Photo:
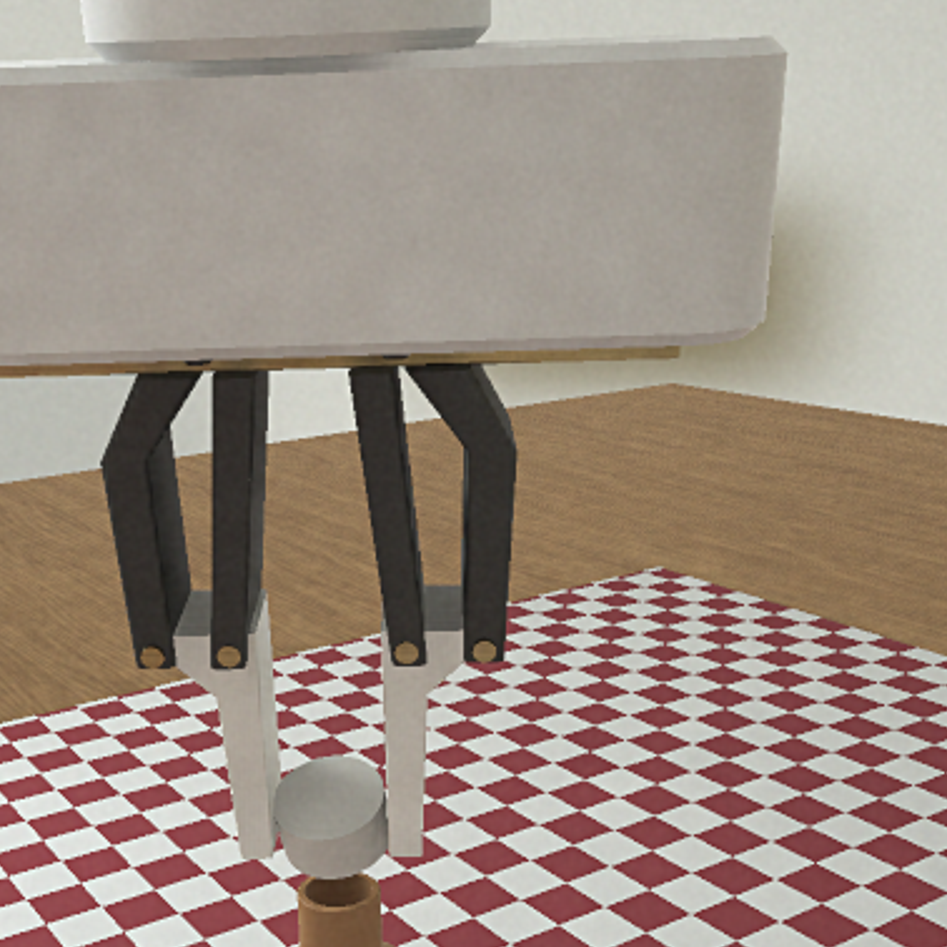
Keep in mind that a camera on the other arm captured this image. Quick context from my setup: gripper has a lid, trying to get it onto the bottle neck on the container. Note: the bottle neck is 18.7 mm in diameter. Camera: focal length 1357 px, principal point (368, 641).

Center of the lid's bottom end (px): (338, 836)
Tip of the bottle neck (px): (338, 889)
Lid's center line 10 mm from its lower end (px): (330, 805)
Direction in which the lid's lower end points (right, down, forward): [0.16, 0.75, 0.64]
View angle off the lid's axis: 43°
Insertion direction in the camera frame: [0.03, 0.94, 0.33]
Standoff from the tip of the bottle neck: 13.0 mm
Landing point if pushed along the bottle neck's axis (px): (340, 888)
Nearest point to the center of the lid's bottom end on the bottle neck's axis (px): (336, 837)
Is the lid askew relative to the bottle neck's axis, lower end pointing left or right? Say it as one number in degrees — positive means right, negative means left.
8
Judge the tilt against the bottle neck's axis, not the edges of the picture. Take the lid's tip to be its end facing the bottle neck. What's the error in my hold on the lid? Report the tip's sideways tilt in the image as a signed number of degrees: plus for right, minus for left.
8°
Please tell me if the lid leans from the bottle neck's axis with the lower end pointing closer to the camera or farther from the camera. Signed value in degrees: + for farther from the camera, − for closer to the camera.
20
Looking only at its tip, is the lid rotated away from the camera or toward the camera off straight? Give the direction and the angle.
Away from the camera, 20°
